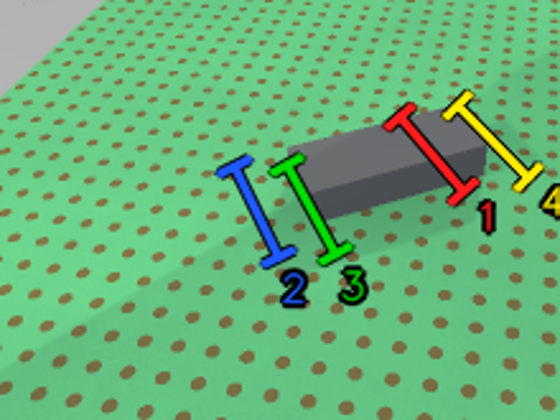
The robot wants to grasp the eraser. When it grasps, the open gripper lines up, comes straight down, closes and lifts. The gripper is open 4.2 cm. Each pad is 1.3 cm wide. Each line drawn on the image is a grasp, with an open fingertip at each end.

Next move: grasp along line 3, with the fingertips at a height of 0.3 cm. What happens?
It's held firmly, and lifts cleanly.
